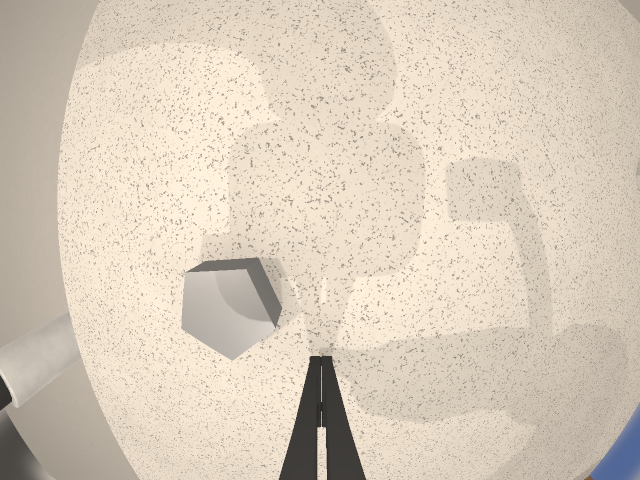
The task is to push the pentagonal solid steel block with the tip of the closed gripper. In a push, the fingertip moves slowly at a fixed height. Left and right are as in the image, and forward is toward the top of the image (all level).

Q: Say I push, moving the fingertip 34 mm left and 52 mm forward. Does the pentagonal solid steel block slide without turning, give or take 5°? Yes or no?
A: No
